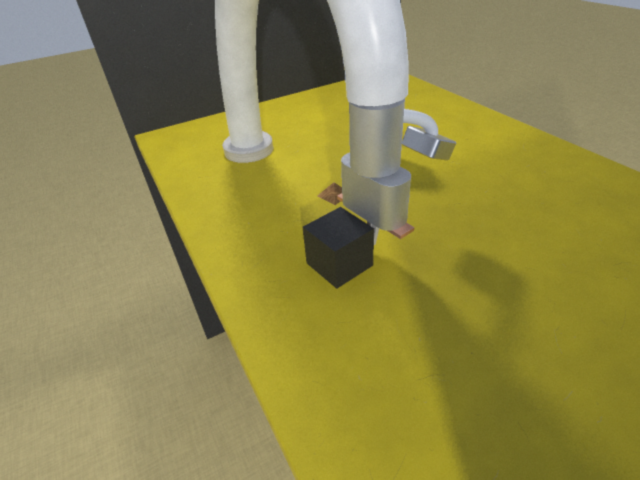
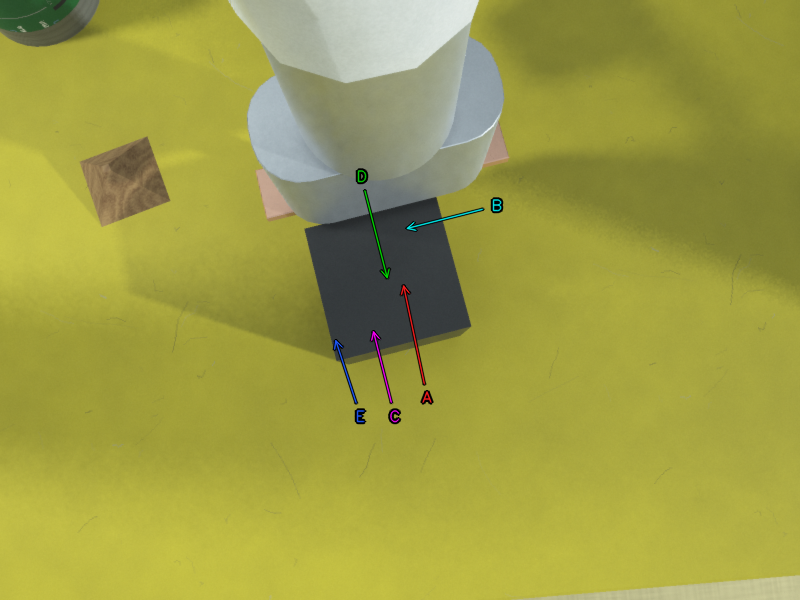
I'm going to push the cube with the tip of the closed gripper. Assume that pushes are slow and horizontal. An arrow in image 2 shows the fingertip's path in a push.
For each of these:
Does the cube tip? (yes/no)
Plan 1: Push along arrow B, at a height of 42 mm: no
